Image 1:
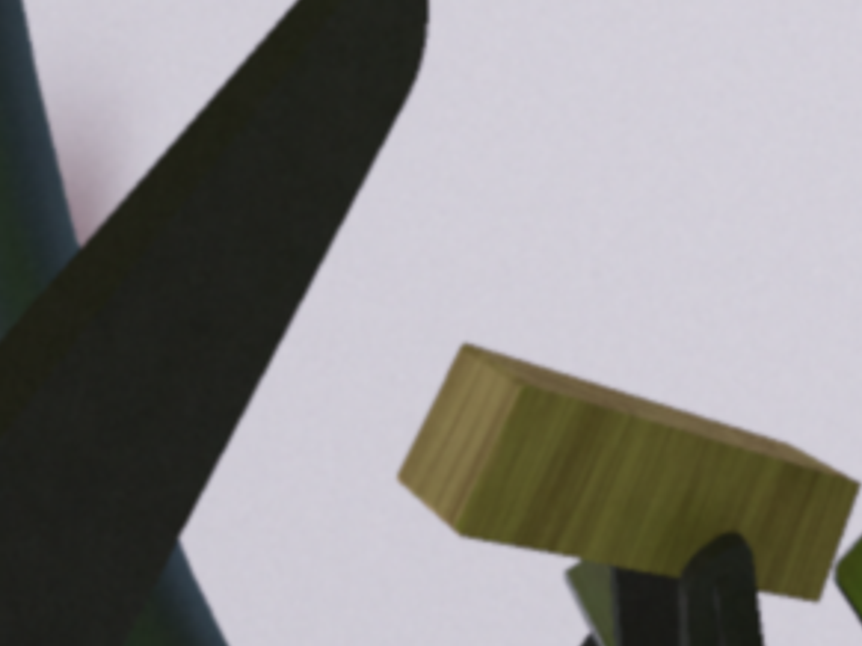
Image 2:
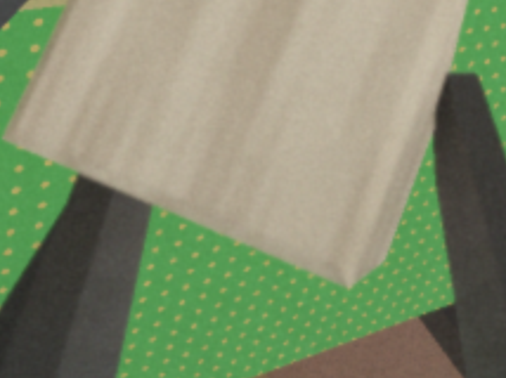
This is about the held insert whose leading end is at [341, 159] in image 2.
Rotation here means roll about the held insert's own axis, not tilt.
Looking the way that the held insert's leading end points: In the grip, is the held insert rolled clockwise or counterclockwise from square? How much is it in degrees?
21° clockwise
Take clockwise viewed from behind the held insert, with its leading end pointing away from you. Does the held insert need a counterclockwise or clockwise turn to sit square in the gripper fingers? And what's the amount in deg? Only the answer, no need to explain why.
21° counterclockwise
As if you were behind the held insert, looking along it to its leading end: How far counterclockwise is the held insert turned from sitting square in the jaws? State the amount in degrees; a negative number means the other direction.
-21
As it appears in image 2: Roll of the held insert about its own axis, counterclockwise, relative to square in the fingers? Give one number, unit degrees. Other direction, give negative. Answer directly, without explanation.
-21
